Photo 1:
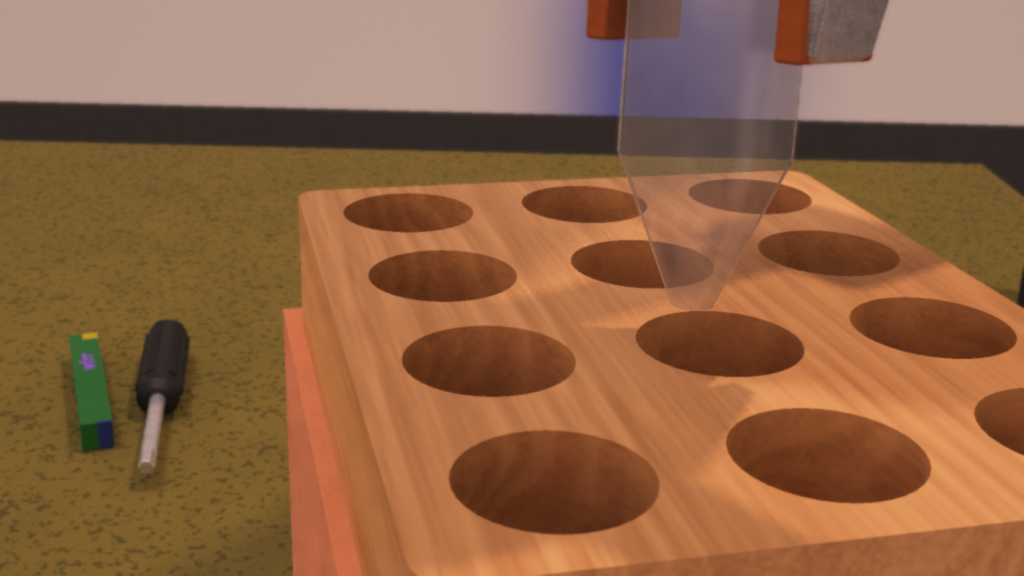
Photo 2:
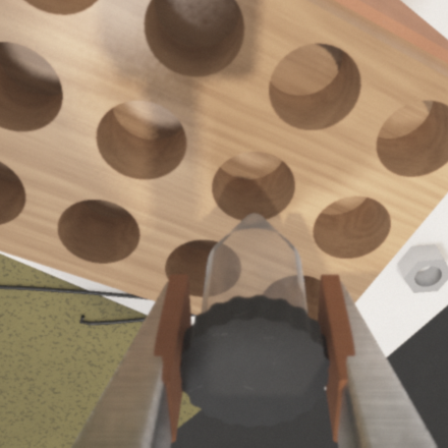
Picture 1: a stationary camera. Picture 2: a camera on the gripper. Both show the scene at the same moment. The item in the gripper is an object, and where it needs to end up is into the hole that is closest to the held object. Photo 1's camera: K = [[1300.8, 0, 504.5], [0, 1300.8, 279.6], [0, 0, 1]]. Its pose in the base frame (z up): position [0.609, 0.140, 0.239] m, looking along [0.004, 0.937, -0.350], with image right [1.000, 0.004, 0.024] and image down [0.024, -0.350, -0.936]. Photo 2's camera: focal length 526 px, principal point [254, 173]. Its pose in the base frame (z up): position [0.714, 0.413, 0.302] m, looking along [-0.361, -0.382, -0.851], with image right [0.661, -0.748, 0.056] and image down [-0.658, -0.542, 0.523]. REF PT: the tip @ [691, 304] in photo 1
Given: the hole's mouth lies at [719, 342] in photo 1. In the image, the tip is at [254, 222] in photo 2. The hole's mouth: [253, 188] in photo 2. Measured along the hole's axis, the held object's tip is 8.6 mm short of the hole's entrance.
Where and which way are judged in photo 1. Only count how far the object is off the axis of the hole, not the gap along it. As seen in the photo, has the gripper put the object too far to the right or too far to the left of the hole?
It has put it too far to the left.

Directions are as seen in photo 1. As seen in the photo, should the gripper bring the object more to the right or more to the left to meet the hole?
It should bring it more to the right.

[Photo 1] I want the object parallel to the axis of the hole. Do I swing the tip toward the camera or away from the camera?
away

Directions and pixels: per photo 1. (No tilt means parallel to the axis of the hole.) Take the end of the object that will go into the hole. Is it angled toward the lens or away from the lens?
Toward the lens

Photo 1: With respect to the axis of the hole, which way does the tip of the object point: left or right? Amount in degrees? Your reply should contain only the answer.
0 degrees

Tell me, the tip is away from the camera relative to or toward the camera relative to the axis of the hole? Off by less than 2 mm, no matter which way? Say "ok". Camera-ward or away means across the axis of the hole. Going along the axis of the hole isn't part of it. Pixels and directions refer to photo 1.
toward

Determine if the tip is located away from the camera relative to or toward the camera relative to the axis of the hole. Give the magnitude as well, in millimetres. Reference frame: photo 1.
toward, 6.0 mm

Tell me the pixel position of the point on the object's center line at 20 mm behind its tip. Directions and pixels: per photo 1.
[701, 184]

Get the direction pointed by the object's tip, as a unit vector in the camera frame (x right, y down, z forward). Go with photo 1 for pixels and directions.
[-0.04, 0.96, 0.26]

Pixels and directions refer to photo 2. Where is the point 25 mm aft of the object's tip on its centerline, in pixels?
[254, 268]

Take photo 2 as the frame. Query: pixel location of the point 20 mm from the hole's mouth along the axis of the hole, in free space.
[257, 223]

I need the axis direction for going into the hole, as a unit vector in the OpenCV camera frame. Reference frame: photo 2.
[-0.06, -0.52, 0.85]

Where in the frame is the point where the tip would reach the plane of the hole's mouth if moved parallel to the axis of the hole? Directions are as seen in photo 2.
[253, 207]

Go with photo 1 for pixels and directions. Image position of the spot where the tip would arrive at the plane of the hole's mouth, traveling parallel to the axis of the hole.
[687, 353]
